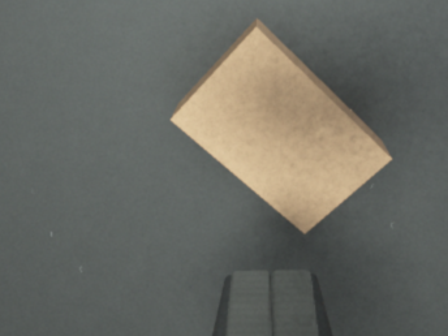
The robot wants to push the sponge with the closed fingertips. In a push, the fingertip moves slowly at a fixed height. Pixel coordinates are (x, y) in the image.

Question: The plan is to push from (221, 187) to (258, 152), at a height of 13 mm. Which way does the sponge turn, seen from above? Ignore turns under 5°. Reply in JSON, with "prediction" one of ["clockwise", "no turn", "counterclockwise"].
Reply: {"prediction": "no turn"}
